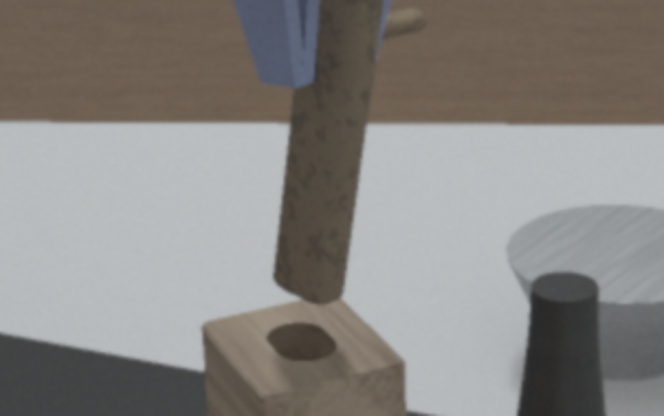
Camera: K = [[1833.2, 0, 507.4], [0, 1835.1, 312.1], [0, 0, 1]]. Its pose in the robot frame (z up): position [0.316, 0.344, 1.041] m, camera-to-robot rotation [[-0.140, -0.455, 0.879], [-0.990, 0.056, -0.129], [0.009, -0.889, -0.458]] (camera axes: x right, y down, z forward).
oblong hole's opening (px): [301, 341]
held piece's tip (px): [307, 288]
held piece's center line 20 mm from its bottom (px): [324, 158]
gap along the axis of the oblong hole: 7.2 mm
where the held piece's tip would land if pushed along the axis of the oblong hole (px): [310, 335]

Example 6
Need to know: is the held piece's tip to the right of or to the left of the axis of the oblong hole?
right

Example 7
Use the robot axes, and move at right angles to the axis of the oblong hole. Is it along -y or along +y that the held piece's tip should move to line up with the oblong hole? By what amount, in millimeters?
1.2 mm +y

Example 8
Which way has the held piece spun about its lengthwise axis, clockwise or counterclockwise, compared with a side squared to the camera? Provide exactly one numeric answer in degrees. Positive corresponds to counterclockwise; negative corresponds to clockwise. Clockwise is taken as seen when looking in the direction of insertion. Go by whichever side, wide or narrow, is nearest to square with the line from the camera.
-31.8

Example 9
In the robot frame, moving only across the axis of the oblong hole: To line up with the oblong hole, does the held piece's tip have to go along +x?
no

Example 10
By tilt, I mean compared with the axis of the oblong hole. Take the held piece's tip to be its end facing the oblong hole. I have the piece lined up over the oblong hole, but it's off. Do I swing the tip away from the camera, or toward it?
Toward the camera.

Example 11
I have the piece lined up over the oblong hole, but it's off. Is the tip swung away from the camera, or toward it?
Away from the camera.

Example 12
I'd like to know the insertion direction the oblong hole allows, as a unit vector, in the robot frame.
[0.00, 0.00, -1.00]

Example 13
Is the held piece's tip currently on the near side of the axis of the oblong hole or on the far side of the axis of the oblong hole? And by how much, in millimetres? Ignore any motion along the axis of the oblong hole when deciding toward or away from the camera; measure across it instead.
1.6 mm to the far side

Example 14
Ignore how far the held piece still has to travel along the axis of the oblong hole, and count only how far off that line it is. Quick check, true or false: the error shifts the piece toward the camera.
False

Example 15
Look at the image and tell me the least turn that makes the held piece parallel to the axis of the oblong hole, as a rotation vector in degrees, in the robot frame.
[-8, 7, 0]

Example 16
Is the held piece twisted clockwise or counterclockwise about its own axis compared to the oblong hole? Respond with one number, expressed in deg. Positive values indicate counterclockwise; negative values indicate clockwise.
31.5

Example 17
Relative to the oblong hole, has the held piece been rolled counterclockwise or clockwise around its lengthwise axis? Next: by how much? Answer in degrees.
31.5° counterclockwise

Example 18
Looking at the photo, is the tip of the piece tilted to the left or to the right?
To the left.

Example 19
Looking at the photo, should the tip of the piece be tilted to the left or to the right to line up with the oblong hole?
To the right.
